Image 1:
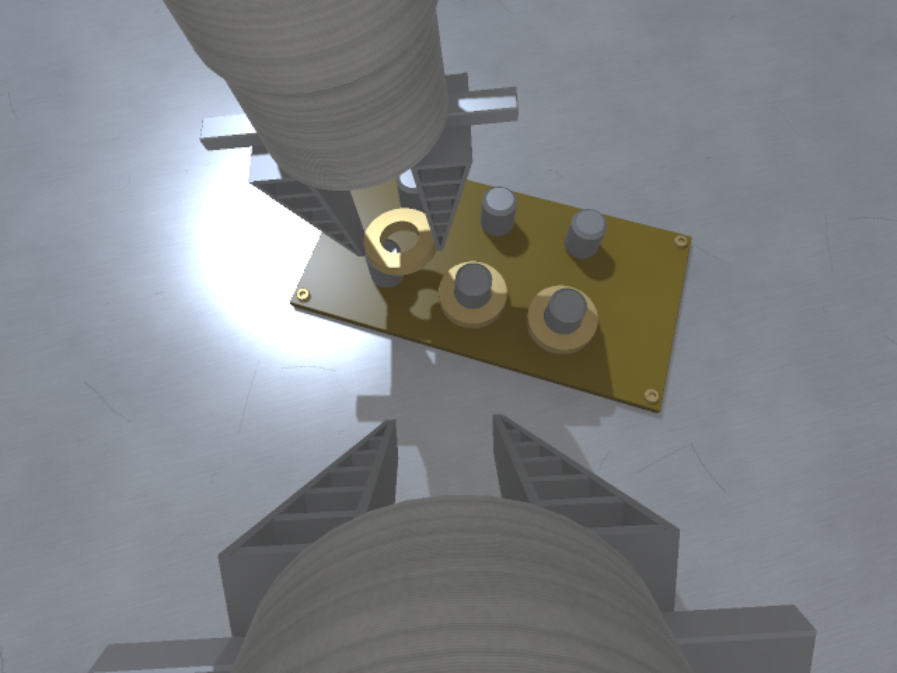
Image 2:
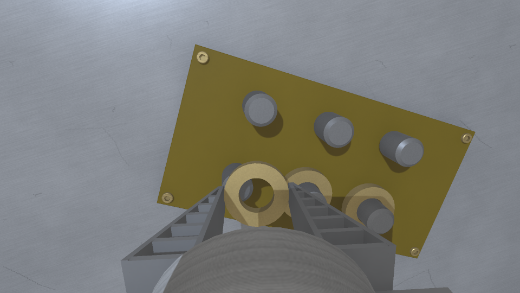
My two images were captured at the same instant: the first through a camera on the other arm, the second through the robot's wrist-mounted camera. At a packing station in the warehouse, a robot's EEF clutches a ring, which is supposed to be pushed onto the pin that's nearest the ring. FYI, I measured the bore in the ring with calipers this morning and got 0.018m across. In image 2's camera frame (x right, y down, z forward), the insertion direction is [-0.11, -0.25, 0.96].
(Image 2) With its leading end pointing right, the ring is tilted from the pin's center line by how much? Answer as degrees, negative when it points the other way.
5

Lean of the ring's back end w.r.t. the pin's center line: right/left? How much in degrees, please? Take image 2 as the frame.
Left, 5°

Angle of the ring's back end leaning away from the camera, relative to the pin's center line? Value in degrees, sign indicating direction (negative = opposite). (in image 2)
-8

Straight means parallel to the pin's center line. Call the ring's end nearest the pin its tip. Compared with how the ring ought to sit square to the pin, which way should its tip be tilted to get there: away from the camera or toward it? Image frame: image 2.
Toward it
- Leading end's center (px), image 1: (402, 245)
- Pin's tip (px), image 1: (382, 252)
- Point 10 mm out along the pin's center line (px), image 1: (379, 240)
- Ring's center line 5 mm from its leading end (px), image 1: (400, 239)
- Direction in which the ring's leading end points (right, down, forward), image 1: [0.12, 0.47, 0.88]
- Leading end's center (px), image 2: (256, 191)
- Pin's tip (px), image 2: (237, 189)
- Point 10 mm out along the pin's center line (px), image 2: (238, 197)
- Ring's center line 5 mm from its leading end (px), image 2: (256, 194)
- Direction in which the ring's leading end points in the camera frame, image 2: [0.00, -0.13, 0.99]
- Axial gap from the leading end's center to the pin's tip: 4.7 mm
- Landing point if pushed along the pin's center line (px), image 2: (255, 188)
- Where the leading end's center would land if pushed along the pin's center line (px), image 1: (403, 251)
